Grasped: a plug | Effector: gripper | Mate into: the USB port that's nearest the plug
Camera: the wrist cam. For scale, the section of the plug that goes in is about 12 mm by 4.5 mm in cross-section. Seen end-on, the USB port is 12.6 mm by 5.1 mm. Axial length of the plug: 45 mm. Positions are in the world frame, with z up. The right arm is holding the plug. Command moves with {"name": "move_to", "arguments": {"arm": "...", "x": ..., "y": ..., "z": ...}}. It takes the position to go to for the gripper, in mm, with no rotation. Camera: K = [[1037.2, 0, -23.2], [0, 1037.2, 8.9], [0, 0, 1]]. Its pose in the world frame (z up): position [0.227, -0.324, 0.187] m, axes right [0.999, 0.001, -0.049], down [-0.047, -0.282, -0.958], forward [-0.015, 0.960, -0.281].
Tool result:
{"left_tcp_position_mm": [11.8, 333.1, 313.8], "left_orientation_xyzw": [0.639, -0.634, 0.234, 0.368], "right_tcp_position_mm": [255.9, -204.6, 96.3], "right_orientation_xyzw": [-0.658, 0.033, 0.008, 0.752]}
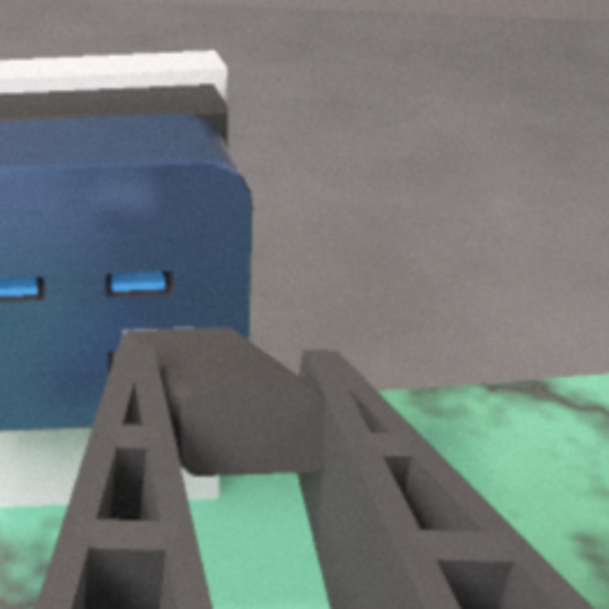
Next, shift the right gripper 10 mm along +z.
{"name": "move_to", "arguments": {"arm": "right", "x": 255.9, "y": -204.6, "z": 106.3}}

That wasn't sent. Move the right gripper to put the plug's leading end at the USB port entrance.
{"name": "move_to", "arguments": {"arm": "right", "x": 256.0, "y": -182.7, "z": 93.7}}
